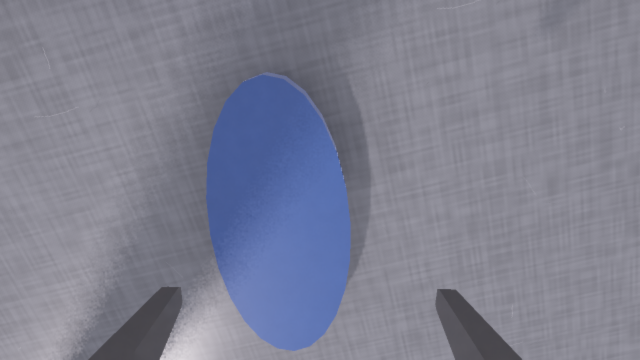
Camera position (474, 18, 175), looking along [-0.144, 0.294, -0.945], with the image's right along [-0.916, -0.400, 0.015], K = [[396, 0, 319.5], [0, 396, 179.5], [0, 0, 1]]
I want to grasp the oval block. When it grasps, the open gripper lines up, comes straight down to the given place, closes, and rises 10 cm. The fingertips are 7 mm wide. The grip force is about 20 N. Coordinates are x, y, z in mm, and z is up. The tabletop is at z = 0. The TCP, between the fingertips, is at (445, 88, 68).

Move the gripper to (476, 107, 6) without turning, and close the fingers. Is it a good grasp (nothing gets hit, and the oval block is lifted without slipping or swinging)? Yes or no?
No

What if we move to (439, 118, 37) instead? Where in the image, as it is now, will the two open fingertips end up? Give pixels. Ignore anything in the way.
(196, 310) and (390, 312)

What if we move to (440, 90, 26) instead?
(222, 241) and (413, 243)
